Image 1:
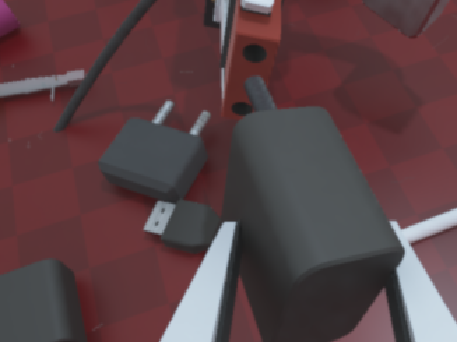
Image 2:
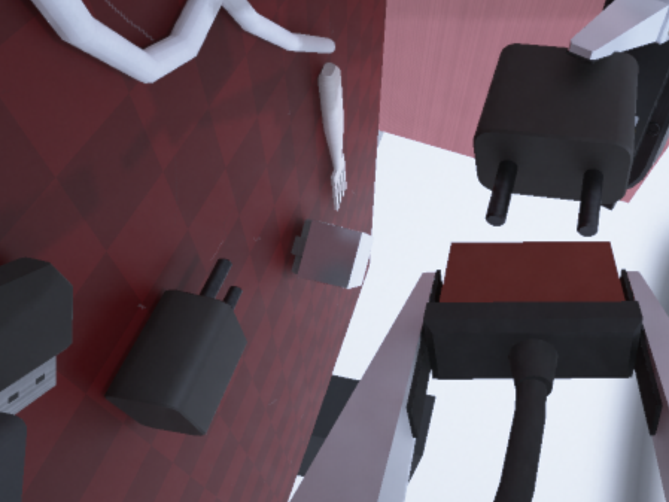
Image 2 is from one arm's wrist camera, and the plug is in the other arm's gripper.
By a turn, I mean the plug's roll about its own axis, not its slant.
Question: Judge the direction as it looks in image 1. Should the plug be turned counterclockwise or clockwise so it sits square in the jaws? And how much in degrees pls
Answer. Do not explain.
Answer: counterclockwise, 13°
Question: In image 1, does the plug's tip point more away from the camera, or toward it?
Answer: away
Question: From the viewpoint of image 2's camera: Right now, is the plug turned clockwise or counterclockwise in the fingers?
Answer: counterclockwise
